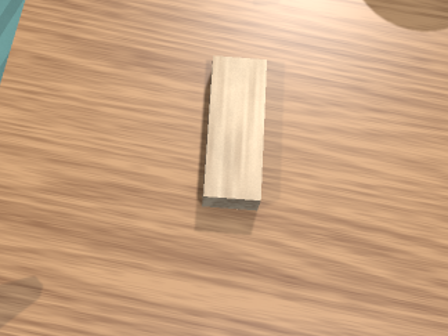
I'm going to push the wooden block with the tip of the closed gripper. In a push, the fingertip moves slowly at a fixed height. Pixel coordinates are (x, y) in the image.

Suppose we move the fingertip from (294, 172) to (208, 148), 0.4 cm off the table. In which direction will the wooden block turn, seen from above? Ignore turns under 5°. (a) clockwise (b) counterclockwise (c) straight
a
